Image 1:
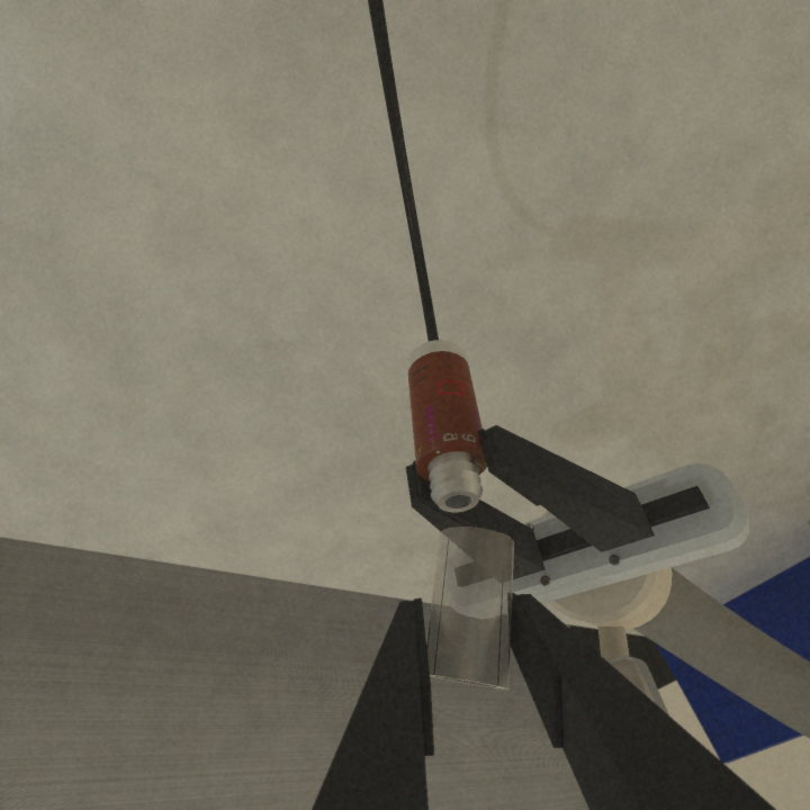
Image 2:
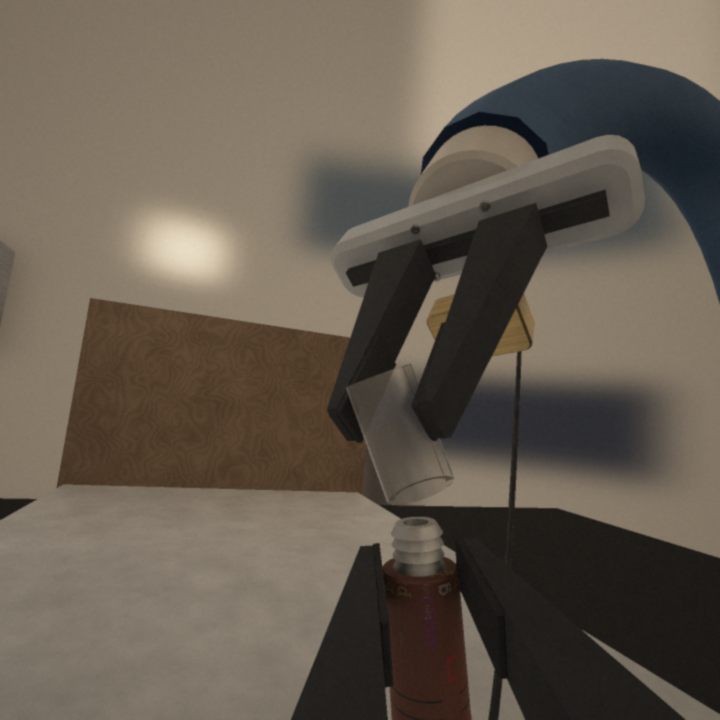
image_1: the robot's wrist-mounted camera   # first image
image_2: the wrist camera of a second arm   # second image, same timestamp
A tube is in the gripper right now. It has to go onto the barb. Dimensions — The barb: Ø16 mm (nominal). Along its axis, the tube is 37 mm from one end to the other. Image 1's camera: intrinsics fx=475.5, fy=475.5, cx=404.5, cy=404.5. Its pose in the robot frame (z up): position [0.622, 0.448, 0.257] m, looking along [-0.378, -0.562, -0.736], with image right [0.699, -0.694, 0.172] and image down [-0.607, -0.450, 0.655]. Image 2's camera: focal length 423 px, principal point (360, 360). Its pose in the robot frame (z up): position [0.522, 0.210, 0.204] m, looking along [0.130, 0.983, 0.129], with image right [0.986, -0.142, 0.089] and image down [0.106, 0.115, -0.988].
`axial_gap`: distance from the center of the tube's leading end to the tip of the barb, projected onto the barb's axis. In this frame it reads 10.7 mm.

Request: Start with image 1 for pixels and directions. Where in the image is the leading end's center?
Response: (476, 538)
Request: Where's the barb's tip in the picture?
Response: (458, 501)
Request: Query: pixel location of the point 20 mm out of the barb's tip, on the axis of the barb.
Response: (468, 566)
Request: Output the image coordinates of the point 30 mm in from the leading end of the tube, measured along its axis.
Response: (467, 652)
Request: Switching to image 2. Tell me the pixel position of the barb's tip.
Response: (415, 522)
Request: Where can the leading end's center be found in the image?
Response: (420, 489)
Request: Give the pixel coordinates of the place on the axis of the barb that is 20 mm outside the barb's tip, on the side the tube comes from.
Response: (410, 456)
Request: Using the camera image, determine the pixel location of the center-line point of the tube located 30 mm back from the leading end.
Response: (386, 395)
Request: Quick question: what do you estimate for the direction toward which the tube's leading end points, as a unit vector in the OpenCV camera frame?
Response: [0.34, 0.94, -0.07]
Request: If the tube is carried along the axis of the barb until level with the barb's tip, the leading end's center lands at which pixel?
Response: (423, 526)
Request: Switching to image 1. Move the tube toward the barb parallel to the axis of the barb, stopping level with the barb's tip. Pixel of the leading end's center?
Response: (470, 505)
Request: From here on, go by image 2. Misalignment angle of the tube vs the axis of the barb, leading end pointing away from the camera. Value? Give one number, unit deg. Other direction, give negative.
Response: +4
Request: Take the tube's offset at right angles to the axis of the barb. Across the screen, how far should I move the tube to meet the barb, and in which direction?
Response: 2 mm to the left
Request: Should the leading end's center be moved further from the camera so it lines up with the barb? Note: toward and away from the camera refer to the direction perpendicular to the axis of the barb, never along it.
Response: yes
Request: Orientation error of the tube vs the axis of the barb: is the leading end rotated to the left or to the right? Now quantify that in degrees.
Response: right, 16 degrees
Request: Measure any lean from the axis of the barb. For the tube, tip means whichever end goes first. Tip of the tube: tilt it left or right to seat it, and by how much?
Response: Left by 16°
